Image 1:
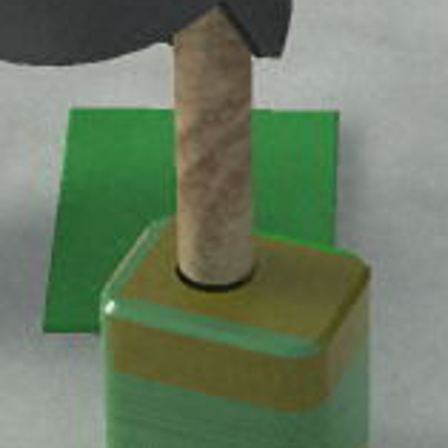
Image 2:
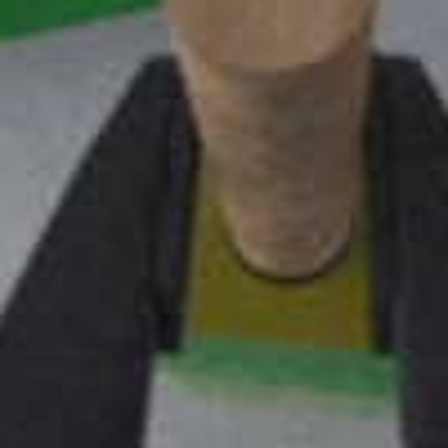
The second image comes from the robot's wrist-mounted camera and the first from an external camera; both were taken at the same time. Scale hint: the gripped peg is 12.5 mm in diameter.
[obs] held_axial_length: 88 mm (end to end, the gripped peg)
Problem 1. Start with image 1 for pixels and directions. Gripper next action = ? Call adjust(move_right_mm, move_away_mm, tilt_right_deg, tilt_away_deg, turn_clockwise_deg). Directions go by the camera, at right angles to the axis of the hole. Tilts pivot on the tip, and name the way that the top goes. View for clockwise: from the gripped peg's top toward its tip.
adjust(-0.1, -0.4, 0, 0, 0)
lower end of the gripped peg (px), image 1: (216, 262)
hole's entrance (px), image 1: (215, 269)
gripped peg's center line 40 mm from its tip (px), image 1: (212, 58)
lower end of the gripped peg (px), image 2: (289, 216)
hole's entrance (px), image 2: (289, 221)
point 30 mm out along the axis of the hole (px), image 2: (285, 166)
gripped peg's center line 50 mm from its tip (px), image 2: (280, 110)
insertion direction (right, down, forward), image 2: [0.00, 0.21, 0.98]
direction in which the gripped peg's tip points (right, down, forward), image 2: [0.00, 0.20, 0.98]
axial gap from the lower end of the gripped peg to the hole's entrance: 1.2 mm
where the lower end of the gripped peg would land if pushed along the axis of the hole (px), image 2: (289, 218)
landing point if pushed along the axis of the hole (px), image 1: (216, 267)
